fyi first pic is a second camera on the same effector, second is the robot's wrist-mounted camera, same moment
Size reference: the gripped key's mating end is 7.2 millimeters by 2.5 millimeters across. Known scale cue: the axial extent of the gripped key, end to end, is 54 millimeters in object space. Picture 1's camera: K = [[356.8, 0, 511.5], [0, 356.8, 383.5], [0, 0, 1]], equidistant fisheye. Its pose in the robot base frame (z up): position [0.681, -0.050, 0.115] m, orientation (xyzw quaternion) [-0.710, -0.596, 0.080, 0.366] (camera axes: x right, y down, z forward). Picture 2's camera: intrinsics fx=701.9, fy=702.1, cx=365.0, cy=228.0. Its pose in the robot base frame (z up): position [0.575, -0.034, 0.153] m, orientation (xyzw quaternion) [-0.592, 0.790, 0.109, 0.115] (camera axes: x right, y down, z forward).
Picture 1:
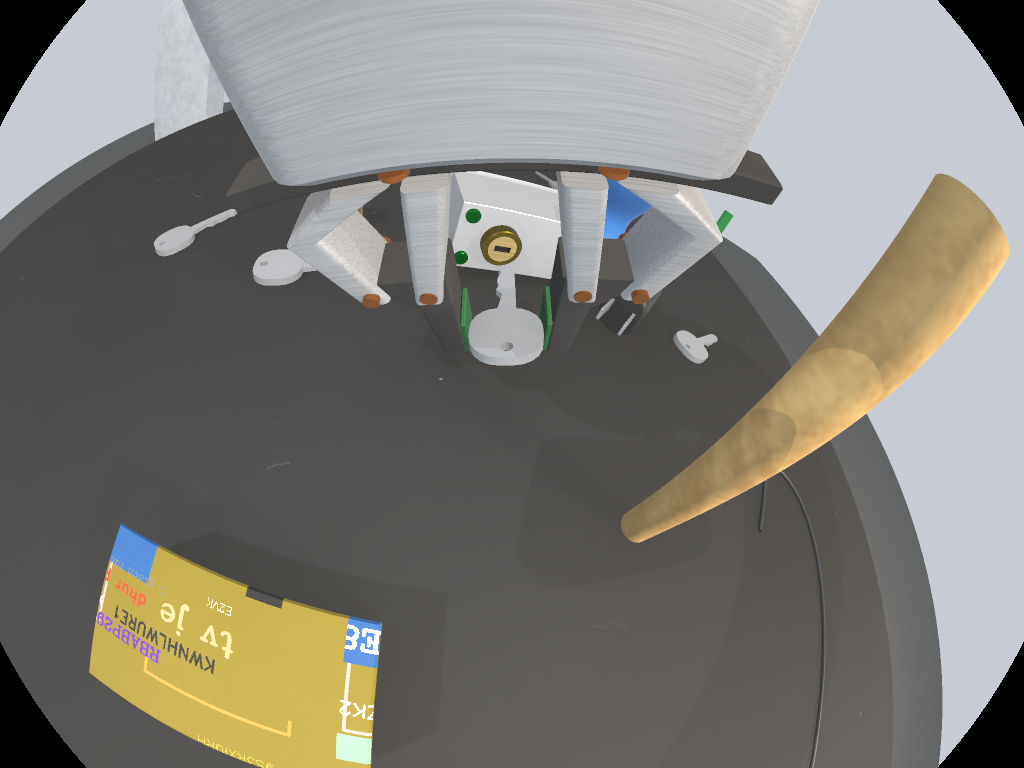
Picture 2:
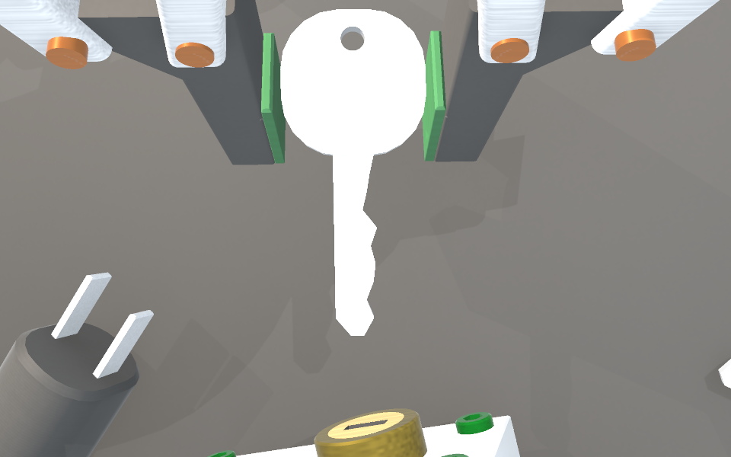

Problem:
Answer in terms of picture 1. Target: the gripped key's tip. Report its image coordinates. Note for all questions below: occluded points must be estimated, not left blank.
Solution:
(505, 267)
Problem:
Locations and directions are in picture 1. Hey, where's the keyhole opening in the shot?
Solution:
(502, 249)
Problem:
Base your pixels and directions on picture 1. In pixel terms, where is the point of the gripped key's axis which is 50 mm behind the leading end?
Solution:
(506, 352)
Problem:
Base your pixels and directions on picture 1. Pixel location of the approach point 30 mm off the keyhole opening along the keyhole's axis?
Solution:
(519, 289)
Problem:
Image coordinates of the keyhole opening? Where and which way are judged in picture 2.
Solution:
(365, 424)
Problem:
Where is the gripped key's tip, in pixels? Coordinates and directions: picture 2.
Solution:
(357, 334)
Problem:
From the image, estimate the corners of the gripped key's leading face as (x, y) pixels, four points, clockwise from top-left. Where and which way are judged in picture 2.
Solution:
(351, 333), (363, 332), (364, 335), (351, 335)
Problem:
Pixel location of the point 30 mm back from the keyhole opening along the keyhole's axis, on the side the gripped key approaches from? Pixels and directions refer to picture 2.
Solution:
(325, 252)
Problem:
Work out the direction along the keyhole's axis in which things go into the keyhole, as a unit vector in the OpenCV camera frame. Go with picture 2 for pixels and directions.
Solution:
[0.23, 0.97, -0.04]
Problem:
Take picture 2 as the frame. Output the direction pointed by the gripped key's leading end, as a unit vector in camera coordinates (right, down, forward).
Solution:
[0.02, 1.00, 0.03]
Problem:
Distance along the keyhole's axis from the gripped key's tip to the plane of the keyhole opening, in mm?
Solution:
15.2 mm
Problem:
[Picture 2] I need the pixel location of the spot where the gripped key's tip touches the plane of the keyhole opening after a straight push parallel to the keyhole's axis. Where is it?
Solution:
(378, 422)
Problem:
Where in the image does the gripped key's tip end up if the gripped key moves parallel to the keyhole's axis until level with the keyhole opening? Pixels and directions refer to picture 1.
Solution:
(497, 248)
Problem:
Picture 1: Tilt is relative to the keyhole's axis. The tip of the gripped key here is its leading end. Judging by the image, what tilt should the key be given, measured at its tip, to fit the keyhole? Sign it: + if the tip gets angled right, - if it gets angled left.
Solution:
-10°
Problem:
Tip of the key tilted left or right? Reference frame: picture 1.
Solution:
Right
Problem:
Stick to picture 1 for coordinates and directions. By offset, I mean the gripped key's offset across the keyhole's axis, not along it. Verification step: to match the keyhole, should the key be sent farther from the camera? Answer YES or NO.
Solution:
YES
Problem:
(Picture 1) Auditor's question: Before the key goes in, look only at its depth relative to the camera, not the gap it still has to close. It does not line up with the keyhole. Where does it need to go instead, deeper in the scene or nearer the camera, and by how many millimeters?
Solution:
Deeper in the scene, 1.3 mm
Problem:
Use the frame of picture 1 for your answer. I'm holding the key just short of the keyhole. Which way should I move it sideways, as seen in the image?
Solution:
Right.
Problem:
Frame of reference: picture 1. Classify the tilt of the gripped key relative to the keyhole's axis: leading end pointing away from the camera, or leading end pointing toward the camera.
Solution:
away
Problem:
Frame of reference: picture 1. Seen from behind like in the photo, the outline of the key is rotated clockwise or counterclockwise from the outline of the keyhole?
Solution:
counterclockwise
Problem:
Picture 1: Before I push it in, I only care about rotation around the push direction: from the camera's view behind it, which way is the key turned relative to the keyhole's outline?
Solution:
Counterclockwise
